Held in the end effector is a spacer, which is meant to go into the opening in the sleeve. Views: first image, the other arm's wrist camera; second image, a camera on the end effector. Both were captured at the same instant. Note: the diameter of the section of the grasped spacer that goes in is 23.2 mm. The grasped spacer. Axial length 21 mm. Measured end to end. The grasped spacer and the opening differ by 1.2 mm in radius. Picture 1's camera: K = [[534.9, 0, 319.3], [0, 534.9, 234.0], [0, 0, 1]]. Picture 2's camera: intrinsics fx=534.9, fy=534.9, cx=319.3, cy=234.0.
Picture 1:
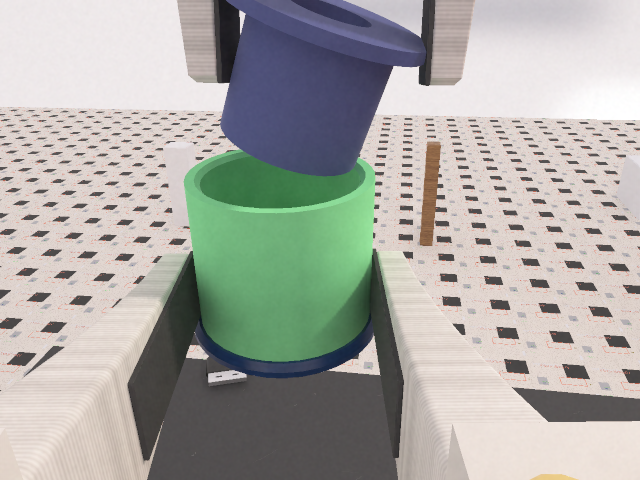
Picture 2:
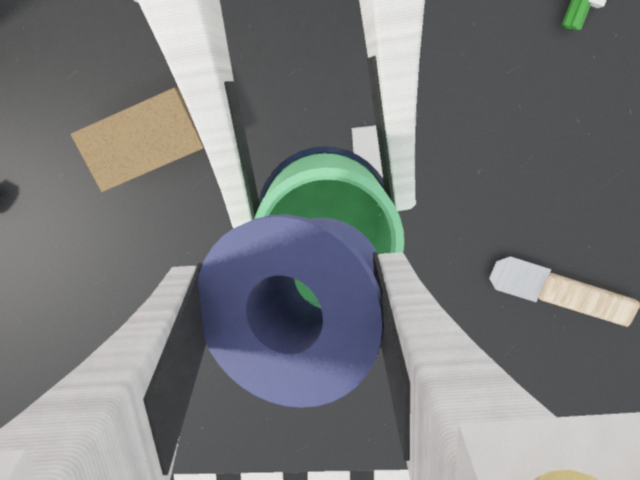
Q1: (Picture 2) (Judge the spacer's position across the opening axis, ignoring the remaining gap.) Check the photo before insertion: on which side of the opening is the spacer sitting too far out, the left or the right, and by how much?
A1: The left, 0.8 mm
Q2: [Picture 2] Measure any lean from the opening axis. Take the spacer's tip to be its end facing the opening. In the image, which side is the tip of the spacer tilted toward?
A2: Right
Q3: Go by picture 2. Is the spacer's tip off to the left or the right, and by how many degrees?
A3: The right, 19°
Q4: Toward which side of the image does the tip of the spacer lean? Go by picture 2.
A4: Right
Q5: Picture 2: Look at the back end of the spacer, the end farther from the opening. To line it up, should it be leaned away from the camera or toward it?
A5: Away
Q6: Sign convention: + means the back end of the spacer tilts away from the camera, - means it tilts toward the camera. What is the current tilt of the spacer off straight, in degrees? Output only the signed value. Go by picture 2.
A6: -3
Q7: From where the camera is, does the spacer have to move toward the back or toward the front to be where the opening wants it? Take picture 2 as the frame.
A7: front
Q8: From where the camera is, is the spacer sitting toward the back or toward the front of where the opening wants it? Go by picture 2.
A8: back
